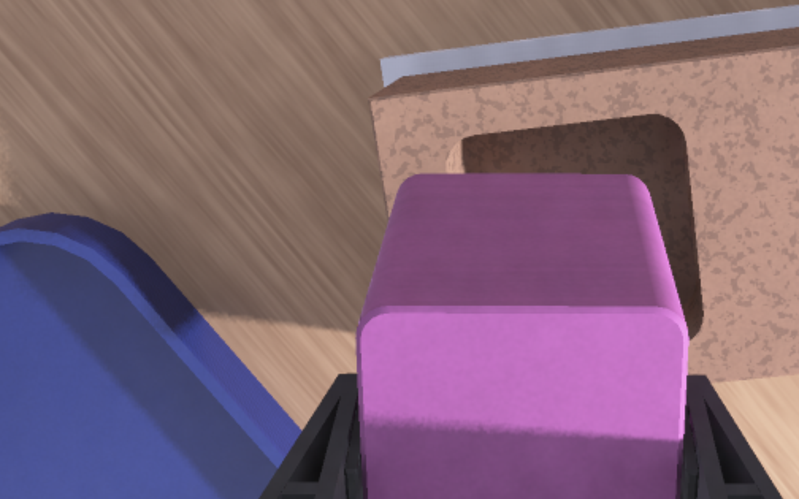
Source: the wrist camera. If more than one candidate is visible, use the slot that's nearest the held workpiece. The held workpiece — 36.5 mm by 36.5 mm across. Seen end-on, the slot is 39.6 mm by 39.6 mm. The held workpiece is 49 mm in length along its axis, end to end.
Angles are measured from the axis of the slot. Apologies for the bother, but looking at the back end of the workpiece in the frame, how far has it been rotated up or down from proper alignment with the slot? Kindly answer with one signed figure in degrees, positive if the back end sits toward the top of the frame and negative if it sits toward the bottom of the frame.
-7°
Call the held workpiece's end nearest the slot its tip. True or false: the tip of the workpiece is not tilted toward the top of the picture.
False
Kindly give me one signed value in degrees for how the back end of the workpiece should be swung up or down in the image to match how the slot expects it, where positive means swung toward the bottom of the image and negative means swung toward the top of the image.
-7°
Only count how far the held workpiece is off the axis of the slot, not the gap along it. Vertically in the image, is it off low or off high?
Low
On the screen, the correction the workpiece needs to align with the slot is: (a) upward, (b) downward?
(a) upward
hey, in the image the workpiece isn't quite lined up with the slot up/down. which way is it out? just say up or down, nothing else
down
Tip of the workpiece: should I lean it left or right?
Right.
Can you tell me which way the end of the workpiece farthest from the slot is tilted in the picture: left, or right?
Right
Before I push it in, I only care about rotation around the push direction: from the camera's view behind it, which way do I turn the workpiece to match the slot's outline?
Counterclockwise
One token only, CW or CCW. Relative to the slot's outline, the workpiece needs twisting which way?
CCW
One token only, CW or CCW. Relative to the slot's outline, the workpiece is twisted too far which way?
CW
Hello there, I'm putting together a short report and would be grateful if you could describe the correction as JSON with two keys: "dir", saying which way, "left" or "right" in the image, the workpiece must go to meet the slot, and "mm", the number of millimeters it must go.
{"dir": "right", "mm": 7.0}
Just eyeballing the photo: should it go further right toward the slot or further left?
It should go further right.
